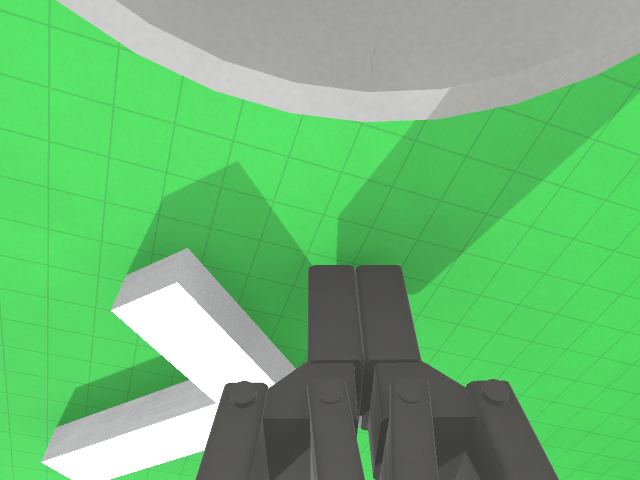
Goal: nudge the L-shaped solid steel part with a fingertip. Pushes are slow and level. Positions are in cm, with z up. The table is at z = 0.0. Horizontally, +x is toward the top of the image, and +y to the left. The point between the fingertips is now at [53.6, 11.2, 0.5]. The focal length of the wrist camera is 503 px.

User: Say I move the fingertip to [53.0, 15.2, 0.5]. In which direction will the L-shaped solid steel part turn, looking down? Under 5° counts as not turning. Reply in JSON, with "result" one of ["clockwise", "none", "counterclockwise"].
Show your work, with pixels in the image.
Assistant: The push goes from [352, 302] to [194, 321].
In the image, it goes mostly left.
The center of mass is at [182, 396].
The push's line passes above the center of mass.
Pushing left, above the center of mass, turns it counterclockwise.
Answer: {"result": "counterclockwise"}

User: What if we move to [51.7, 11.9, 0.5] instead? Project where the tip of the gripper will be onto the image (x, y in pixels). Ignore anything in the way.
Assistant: [322, 353]
